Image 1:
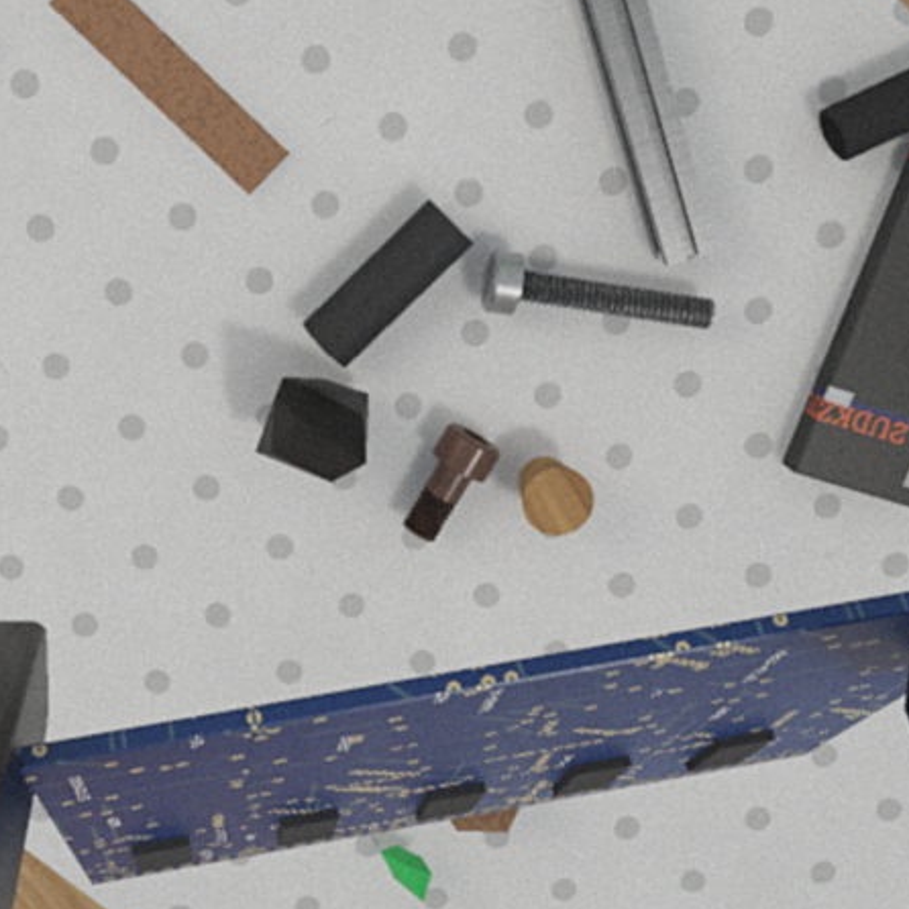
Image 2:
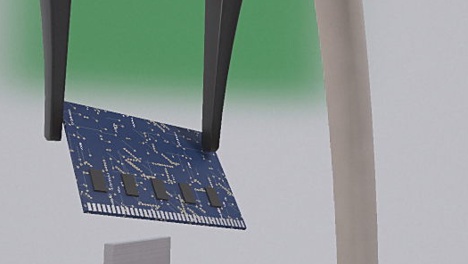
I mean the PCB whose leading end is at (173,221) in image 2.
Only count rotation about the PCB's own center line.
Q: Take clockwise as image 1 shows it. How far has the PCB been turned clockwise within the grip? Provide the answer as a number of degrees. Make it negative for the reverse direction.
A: -10
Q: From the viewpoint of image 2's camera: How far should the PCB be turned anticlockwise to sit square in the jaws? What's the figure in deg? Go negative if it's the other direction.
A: 10
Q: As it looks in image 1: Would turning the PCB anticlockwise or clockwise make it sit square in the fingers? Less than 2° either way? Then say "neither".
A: Clockwise
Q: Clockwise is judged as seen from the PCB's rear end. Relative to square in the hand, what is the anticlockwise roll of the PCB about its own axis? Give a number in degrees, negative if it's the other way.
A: 10
